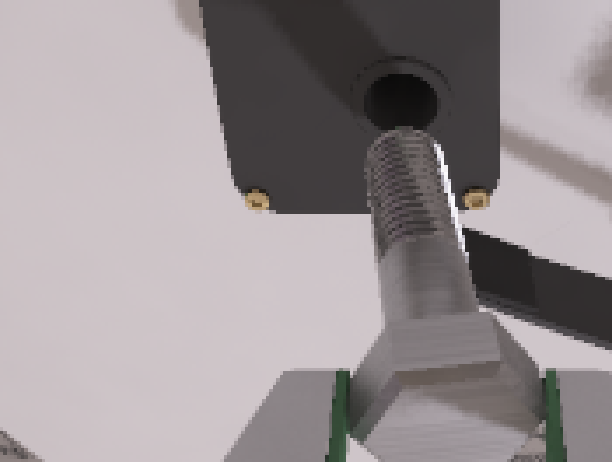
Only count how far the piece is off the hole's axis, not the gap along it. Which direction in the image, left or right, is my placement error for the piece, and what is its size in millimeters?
Right, 1.3 mm
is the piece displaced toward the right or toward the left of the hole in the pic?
toward the right
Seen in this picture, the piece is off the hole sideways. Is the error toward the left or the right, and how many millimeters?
Toward the right, 1.3 mm
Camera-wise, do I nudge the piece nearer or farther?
nearer
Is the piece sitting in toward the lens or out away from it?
out
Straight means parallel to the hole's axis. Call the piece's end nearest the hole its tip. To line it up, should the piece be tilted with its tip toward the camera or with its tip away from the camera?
Tilt it 6° with its tip toward the camera.
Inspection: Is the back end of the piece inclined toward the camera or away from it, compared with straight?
The back end is inclined 6° toward the camera.
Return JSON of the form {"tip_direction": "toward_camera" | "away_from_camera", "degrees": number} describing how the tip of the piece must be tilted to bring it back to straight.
{"tip_direction": "toward_camera", "degrees": 6}
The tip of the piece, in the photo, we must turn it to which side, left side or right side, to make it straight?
right
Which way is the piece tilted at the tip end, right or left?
Left
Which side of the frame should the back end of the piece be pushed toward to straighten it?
Left
